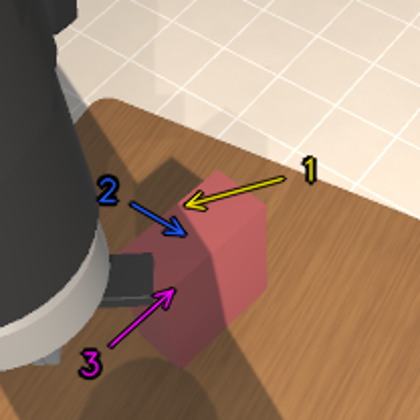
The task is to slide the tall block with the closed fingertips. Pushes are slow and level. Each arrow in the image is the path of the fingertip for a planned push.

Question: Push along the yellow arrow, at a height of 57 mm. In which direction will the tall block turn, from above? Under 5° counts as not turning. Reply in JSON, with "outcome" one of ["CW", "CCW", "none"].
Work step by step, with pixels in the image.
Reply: The push goes from (282, 178) to (187, 205).
In the image, it goes mostly left.
The center of mass is at (198, 275). Projected to the push's height, it's at (194, 252).
The push's line passes above the center of mass.
Pushing left, above the center of mass, turns it counterclockwise.
Answer: {"outcome": "CCW"}
